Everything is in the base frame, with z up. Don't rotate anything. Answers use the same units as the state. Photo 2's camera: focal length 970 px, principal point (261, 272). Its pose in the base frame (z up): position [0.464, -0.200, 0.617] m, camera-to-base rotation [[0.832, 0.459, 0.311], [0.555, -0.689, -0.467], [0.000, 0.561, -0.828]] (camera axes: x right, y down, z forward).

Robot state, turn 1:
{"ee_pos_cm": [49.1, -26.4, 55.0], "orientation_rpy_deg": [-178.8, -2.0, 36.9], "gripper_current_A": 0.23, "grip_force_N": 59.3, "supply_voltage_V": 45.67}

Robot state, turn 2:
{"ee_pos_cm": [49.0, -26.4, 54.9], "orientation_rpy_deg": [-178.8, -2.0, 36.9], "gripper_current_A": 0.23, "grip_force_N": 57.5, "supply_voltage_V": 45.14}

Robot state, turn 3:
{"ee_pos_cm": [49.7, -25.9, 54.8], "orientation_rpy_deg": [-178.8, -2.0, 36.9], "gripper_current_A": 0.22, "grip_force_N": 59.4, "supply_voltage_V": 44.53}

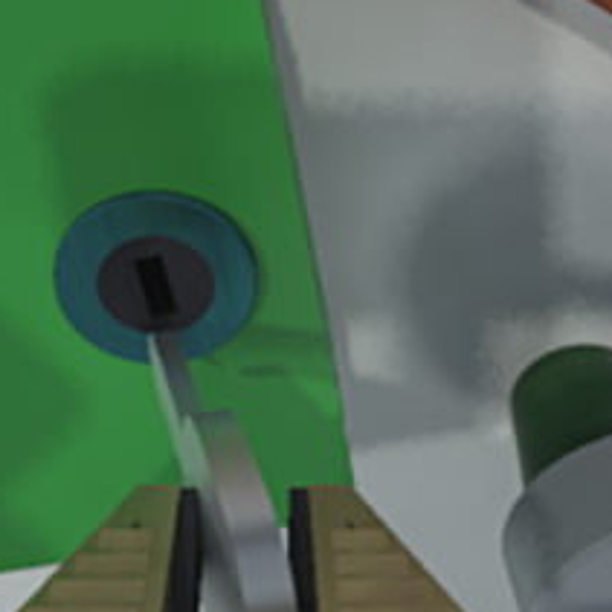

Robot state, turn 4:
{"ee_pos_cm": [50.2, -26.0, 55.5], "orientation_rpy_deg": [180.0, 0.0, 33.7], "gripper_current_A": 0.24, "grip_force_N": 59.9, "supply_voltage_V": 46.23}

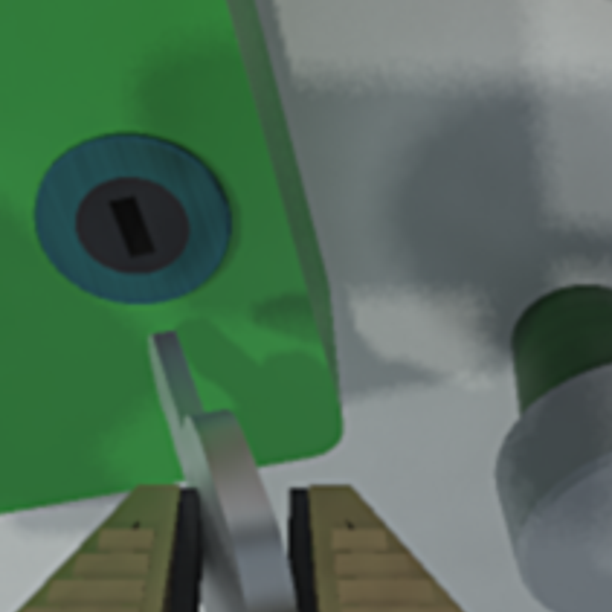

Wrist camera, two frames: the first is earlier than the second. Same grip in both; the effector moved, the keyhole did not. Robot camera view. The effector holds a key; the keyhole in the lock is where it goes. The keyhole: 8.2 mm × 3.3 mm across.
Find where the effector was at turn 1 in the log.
[49.1, -26.4, 55.0]
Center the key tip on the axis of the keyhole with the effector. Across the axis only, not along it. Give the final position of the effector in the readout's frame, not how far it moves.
[49.3, -25.3, 55.5]
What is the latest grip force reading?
59.9 N
